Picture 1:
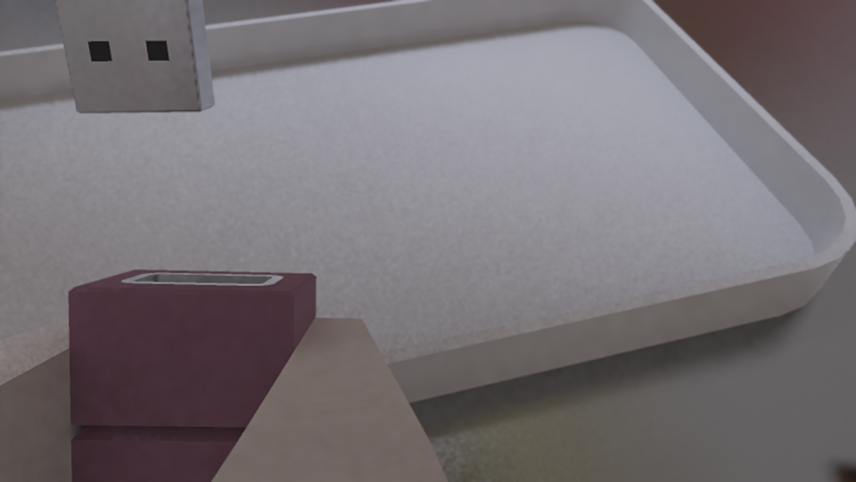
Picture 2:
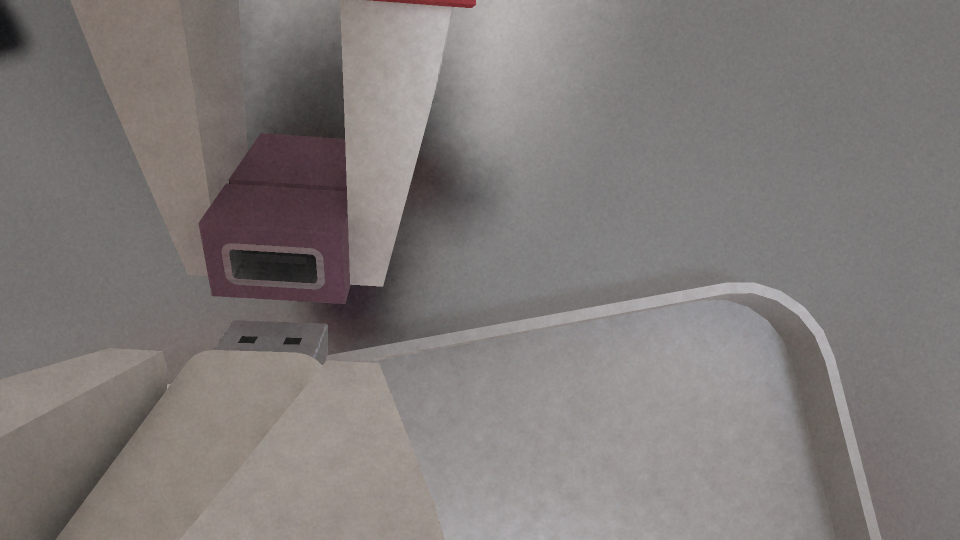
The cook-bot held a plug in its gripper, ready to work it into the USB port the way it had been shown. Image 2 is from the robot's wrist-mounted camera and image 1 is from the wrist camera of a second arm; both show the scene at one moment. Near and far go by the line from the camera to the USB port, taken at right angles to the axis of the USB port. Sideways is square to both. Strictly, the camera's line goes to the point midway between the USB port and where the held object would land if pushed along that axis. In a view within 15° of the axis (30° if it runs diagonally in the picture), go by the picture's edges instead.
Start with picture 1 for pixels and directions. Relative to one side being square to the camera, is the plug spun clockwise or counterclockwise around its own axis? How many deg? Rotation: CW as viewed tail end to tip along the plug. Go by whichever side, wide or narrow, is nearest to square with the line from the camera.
clockwise, 23°
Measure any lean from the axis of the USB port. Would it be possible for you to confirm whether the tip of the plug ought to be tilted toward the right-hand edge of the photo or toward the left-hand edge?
It ought to be tilted toward the left-hand edge.
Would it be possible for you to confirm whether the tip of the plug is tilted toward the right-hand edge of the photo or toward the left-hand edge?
It is tilted toward the right-hand edge.
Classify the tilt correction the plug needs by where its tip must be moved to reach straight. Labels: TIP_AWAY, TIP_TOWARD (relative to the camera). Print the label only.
TIP_TOWARD
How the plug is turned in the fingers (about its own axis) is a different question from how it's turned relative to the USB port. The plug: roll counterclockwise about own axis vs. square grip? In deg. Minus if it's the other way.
0
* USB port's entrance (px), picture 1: (205,279)
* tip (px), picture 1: (148,110)
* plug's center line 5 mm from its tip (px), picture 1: (140,57)
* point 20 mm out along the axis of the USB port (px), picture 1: (205,82)
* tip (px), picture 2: (281,337)
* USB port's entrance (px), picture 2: (273,266)
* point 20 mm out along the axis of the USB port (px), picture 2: (233,354)
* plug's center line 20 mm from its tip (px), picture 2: (238,421)
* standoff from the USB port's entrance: 17 mm
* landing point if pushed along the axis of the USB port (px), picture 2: (309,264)
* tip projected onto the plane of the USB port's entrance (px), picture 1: (150,279)
